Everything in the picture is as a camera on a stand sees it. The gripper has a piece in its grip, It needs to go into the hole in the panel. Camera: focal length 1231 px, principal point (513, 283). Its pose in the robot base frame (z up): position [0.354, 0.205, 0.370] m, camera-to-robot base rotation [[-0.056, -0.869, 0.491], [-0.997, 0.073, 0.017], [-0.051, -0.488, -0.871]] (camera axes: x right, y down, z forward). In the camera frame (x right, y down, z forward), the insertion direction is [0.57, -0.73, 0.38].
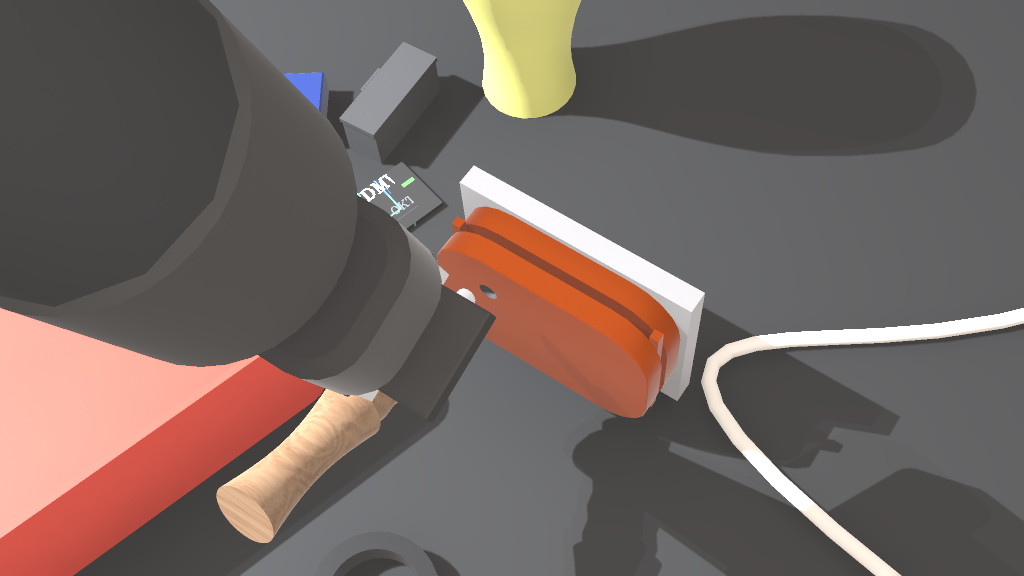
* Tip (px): (466, 296)
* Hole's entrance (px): (488, 291)
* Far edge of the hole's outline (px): (485, 294)
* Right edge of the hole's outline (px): (496, 298)
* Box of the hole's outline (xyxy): [479, 284, 496, 298]
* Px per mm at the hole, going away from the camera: 1.2
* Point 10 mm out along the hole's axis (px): (468, 316)
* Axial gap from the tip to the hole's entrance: 10 mm
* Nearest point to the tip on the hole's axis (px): (469, 314)
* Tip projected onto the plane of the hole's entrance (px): (485, 273)

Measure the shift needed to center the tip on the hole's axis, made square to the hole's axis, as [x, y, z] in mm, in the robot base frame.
[0.1, 0.1, -11.4]

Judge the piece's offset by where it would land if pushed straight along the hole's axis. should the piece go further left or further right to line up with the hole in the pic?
further right

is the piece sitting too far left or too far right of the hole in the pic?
too far left

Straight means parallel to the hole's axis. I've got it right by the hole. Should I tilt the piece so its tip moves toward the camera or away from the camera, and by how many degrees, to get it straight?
Tip toward the camera, 20°

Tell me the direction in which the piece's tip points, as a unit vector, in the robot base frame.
[0.76, -0.55, -0.34]

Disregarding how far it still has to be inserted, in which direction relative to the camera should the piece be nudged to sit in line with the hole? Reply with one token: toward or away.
away

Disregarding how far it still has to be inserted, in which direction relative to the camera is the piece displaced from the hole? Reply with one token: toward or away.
toward
